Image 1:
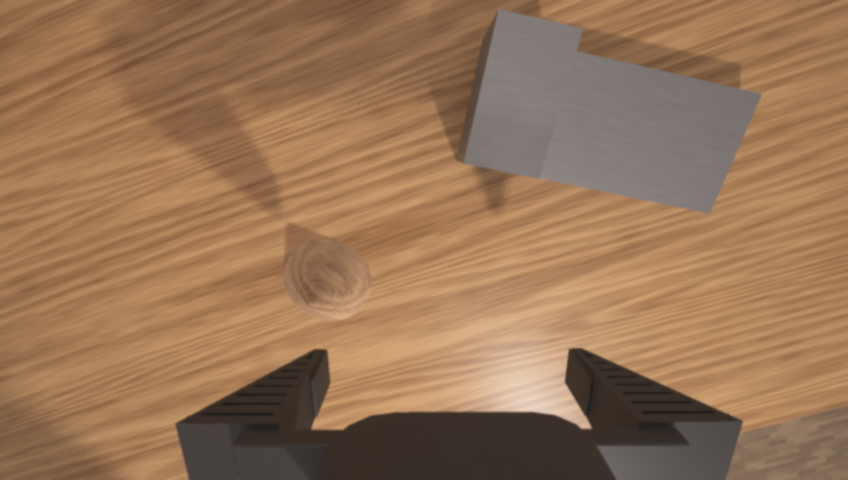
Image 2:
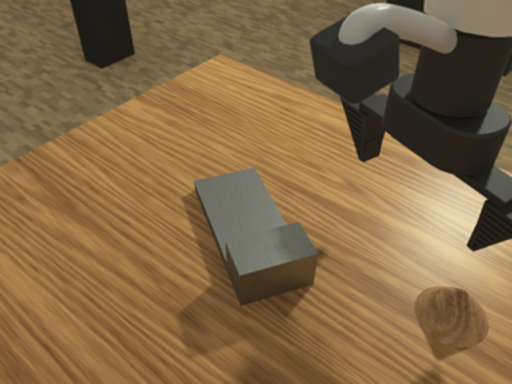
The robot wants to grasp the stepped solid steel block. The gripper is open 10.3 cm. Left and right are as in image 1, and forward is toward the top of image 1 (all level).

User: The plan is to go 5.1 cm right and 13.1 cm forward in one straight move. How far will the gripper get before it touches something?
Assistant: All the way
